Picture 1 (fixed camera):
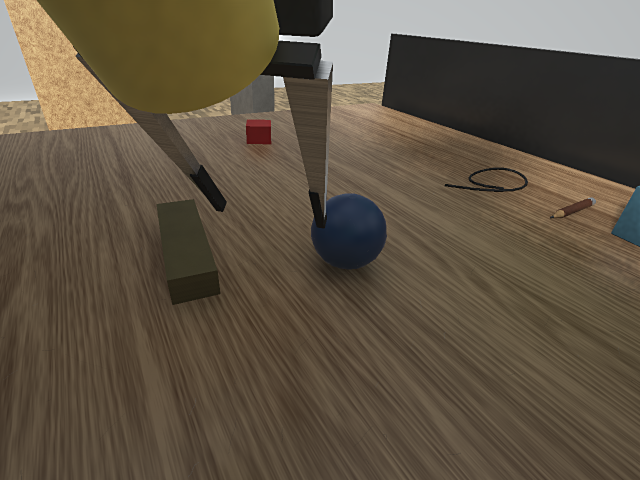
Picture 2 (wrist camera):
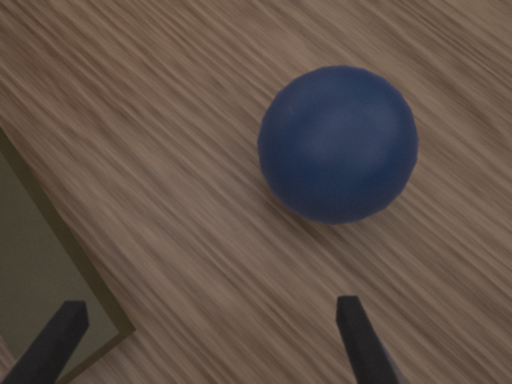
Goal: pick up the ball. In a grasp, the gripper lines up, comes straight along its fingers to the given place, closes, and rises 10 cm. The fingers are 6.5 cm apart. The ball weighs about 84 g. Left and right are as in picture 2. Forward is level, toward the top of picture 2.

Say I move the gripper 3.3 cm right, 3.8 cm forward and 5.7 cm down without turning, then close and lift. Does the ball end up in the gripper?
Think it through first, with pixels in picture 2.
Open fingertips: (229, 220) and (378, 218)
Their height above the table: 1.6 cm
Way in: clear.
The fingers overlap it by 1.2 cm from their tips.
They only catch its edge, so the first finger pushes it aside.
Answer: No.
